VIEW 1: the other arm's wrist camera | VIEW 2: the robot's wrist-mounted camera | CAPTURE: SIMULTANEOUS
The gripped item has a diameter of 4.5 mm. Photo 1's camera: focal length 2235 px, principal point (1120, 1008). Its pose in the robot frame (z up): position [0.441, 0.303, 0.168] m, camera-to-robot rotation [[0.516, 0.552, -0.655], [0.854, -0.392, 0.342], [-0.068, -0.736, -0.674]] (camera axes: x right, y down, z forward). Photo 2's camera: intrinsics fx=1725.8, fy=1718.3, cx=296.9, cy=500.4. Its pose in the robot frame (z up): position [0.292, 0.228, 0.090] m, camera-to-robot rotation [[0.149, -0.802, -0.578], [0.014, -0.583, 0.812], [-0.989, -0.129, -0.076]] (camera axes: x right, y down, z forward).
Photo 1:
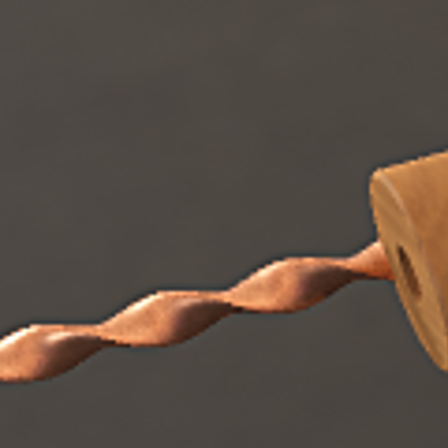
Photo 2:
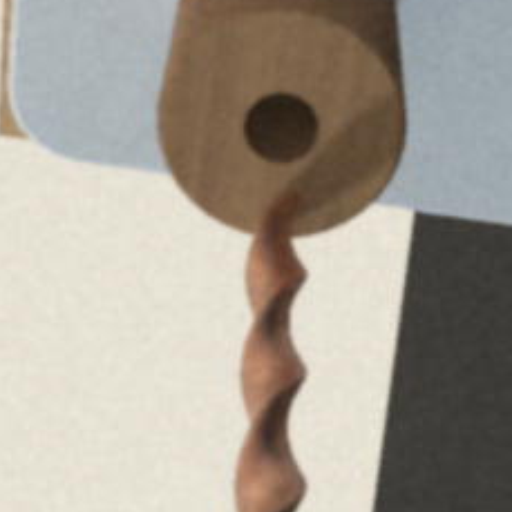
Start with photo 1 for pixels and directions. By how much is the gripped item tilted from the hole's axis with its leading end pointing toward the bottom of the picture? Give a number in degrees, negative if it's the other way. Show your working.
Leading end at (387, 260)
30 mm back along its center line: (50, 350)
If it were straight, that would be at (52, 356)
The difference has a component of 7.0 px toward the top of the picture
At about 12.51 px/mm, that's 7.0 / 12.51 = 0.6 mm
Its tail end leans asin(0.6 / 30) = 1° that way, so its leading end points toward the bottom of the picture
Answer: 1

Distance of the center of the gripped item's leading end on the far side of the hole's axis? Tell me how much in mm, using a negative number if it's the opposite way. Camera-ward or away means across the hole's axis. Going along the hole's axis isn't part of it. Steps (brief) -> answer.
Photo 1: leading end at (387, 260), hole at (410, 275)
Photo 2: leading end at (278, 212), hole at (281, 128)
Let g be the gap along the axis, d the offset away from photo 1's camera, and s the offset downward in photo 1
s ≈ -1.7 mm
In photo 1 it looks 1.5 mm out along the axis: 0.98 g + 0.18 d = 1.5
In photo 2 it looks 6.0 mm out along the axis: 0.4 g + 0.88 d - 0.26 s = 6.0
Solving: g = 0.4 mm, d = 6.1 mm
Answer: 6.1

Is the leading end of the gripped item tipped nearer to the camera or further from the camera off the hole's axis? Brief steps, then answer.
If it were straight, the gripped item would be seen about 80° from end-on
It's seen about 86° from end-on
Its tail end leans 86 - 80 = 6° further from the camera, so its leading end points nearer to the camera
Answer: Nearer
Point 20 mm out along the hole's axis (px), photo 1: (186, 340)
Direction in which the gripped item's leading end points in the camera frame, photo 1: [0.90, -0.35, 0.25]
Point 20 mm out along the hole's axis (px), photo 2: (274, 260)
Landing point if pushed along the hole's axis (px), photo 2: (278, 210)
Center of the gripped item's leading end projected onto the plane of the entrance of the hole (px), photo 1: (390, 259)
